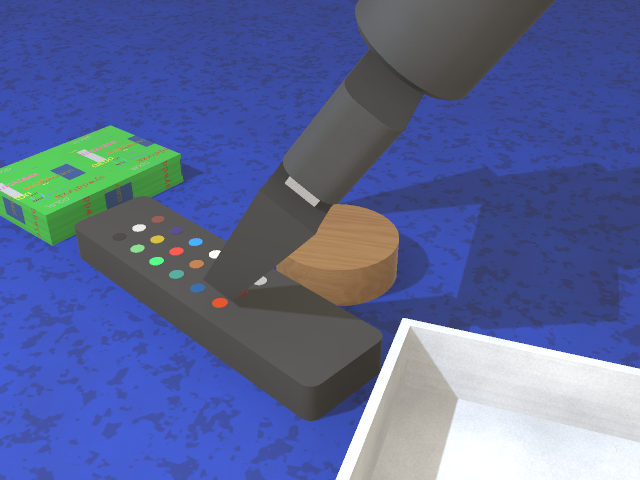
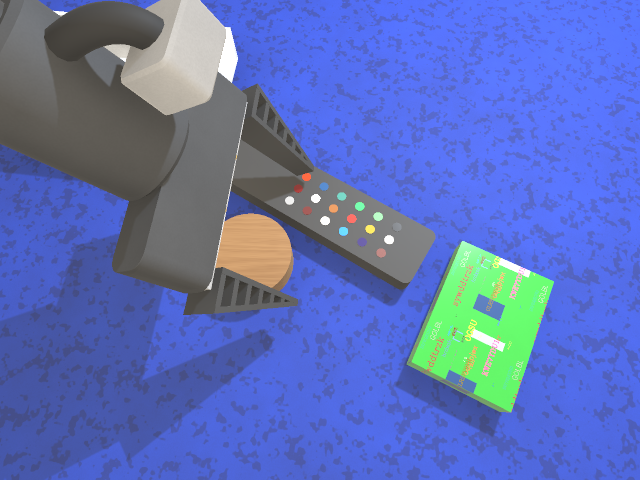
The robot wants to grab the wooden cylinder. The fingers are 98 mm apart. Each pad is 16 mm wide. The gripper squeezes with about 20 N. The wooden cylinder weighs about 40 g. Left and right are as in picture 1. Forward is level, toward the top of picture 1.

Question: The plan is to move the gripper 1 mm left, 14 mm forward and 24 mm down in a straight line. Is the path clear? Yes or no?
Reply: No
